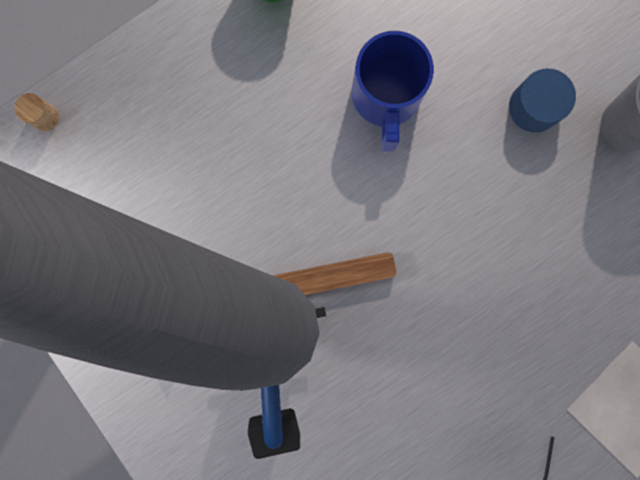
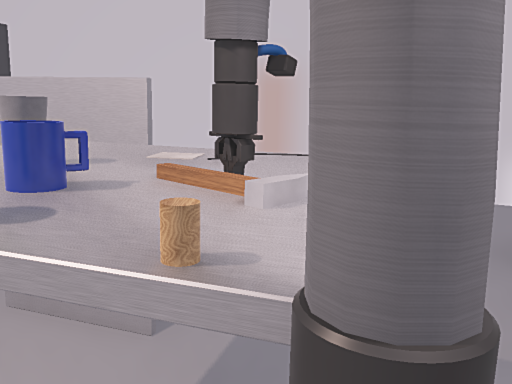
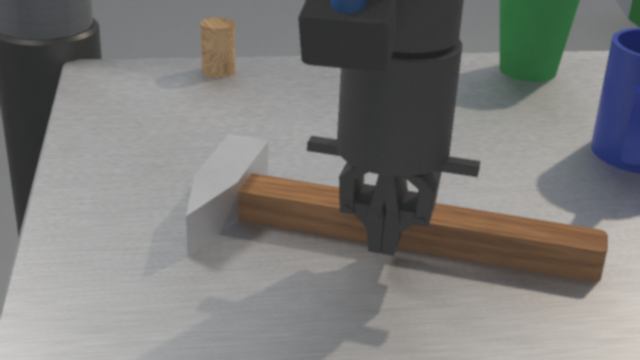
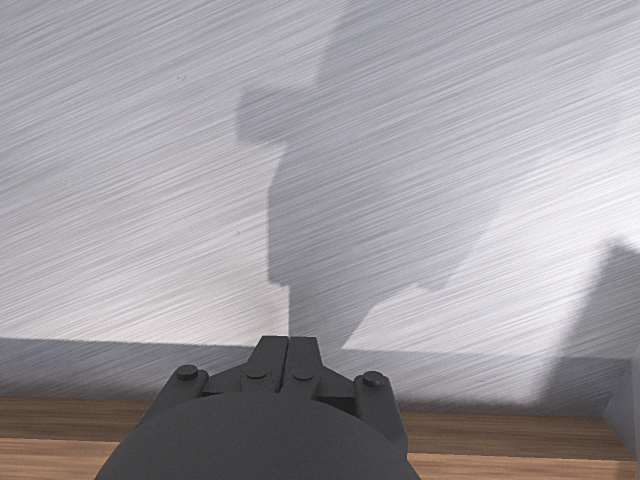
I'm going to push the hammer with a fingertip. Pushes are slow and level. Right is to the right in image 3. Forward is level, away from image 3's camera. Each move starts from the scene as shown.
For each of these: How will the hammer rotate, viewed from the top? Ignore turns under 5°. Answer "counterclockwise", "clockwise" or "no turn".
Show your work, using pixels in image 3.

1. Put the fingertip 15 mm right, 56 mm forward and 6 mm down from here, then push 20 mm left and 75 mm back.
Center of mass: [247, 189]
Path: [403, 203] to [376, 271]
Looking along the push, its line passes 91 mm left of the center of mass.
Pushing on the left turns it clockwise.
Answer: clockwise

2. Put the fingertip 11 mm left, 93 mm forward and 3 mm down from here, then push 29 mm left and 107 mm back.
Center of mass: [247, 189]
Path: [358, 169] to [312, 259]
Looking along the push, its line passes 56 mm left of the center of mass.
Pushing on the left turns it clockwise.
Answer: clockwise

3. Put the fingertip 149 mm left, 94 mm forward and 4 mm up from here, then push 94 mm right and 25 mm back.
Center of mass: [247, 189]
Path: [142, 150] to [288, 174]
Looking along the push, its line passes 20 mm left of the center of mass.
Pushing on the left turns it clockwise.
Answer: clockwise

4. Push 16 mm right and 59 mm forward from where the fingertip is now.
Center of mass: [247, 189]
Path: [384, 243] to [404, 192]
Looking along the push, its line passes 91 mm right of the center of mass.
Pushing on the right turns it counterclockwise.
Answer: counterclockwise

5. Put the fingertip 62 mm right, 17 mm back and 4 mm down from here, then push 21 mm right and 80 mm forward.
Center of mass: [247, 189]
Path: [500, 269] to [512, 197]
Looking along the push, its line passes 155 mm right of the center of mass.
Pushing on the right turns it counterclockwise.
Answer: counterclockwise
